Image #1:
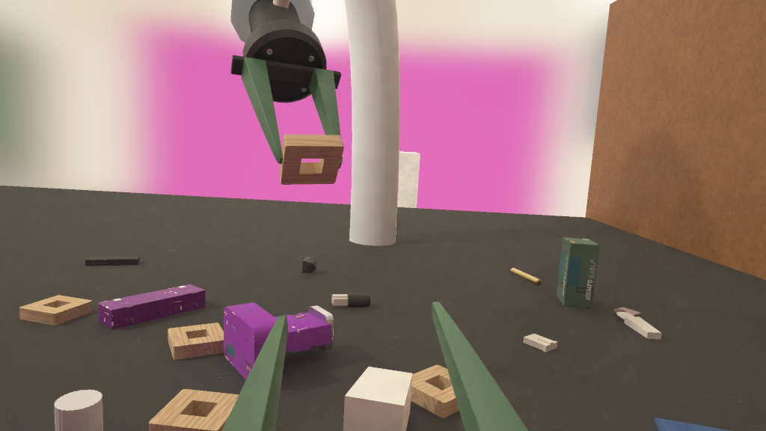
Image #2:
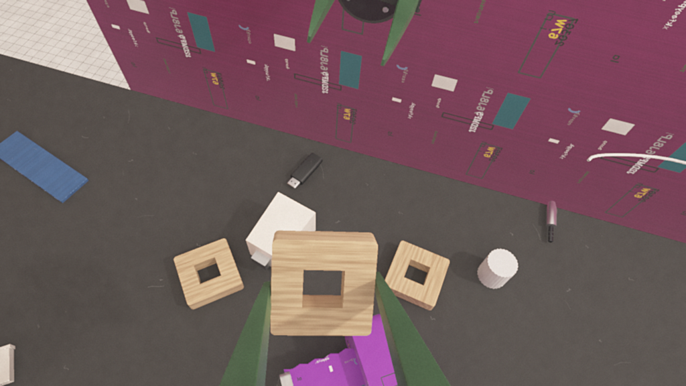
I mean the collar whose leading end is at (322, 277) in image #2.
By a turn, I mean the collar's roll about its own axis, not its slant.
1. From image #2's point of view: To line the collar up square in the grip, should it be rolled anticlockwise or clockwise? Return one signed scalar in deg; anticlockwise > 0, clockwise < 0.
6.6

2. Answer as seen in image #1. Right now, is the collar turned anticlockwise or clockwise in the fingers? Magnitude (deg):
anticlockwise, 6.6°

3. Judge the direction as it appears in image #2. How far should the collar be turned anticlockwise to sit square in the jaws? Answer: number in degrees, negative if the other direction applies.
6.6

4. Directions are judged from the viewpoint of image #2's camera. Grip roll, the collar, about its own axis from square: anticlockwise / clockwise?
clockwise
